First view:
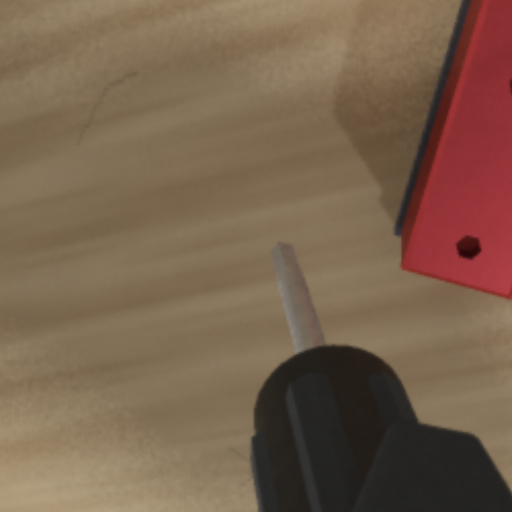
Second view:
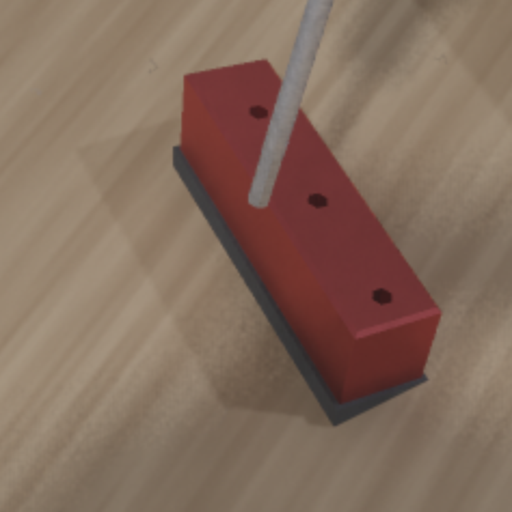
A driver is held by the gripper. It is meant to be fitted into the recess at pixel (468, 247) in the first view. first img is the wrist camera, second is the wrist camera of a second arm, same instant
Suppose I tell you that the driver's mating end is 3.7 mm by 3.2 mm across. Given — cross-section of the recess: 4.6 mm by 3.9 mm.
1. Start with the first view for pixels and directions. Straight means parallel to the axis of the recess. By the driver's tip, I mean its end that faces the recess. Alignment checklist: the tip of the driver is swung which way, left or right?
left
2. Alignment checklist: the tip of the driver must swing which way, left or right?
right
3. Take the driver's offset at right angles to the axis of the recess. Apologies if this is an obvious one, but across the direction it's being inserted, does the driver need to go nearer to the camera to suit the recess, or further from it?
further
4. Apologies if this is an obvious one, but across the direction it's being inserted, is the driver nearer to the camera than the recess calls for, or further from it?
nearer
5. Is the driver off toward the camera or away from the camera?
toward the camera
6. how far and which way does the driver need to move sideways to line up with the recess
28.4 mm right
